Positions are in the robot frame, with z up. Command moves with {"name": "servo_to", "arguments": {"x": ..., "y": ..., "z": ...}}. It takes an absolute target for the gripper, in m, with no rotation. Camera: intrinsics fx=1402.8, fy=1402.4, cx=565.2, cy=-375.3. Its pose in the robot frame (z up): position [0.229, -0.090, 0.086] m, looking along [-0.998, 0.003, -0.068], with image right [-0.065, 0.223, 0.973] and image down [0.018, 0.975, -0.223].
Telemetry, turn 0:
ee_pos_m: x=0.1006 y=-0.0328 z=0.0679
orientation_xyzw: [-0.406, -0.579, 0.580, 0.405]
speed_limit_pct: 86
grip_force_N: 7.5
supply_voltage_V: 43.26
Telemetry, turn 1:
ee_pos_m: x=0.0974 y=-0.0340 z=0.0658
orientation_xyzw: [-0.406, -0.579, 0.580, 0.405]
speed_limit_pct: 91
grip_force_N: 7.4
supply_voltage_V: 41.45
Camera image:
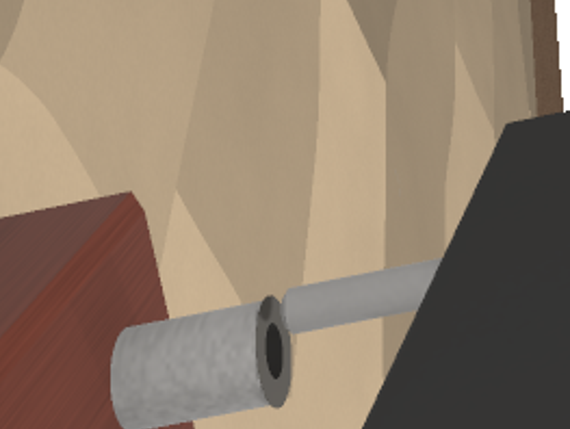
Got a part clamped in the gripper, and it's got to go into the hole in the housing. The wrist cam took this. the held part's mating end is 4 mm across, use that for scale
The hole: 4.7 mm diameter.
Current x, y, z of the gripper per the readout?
x=0.0974 y=-0.0340 z=0.0658

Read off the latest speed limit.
91%

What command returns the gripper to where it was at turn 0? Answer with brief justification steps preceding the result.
Now at x=0.0974 y=-0.0340 z=0.0658
Move by x=0.0032 y=0.0012 z=0.0021
x: 0.0974 + 0.0032 = 0.1006
y: -0.0340 + 0.0012 = -0.0328
z: 0.0658 + 0.0021 = 0.0679
Final answer: {"name": "servo_to", "arguments": {"x": 0.1006, "y": -0.0328, "z": 0.0679}}
